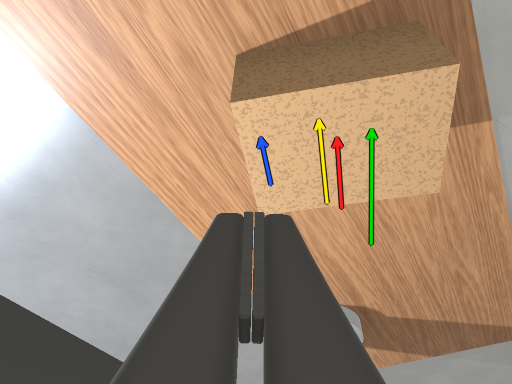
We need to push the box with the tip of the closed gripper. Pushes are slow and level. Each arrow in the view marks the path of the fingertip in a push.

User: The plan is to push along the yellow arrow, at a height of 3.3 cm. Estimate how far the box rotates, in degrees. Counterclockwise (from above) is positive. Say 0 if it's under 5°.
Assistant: -18
